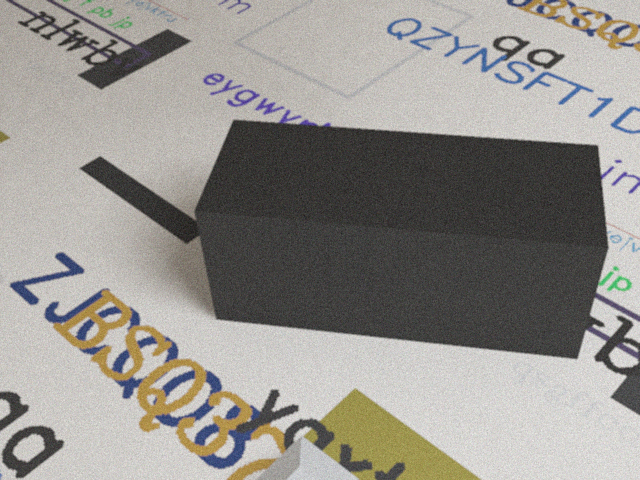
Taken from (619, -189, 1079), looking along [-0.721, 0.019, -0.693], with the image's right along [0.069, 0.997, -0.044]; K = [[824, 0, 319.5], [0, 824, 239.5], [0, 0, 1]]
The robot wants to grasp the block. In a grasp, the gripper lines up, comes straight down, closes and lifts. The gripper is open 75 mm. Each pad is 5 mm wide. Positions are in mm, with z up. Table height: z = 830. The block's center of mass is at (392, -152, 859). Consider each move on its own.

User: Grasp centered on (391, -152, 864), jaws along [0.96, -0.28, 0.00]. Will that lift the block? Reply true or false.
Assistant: true

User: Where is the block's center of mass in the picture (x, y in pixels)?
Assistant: (400, 235)

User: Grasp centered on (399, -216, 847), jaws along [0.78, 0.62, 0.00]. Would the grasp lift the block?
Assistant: No.

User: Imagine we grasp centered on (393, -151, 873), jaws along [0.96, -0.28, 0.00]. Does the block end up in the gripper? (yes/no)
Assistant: yes

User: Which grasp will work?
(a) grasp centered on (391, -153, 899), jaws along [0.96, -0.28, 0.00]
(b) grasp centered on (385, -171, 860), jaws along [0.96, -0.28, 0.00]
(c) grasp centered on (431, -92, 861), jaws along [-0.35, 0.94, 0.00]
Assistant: (b)

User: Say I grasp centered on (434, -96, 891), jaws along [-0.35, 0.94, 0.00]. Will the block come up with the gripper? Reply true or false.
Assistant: false

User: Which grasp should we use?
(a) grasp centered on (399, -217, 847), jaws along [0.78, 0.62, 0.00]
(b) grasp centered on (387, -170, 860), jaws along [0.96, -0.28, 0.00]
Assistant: (b)

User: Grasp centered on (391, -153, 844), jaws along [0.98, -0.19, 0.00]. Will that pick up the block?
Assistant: Yes

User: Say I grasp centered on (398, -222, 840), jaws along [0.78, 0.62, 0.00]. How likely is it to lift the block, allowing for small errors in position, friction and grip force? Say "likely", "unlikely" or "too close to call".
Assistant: unlikely

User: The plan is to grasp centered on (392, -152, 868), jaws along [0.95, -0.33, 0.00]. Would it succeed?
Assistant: Yes
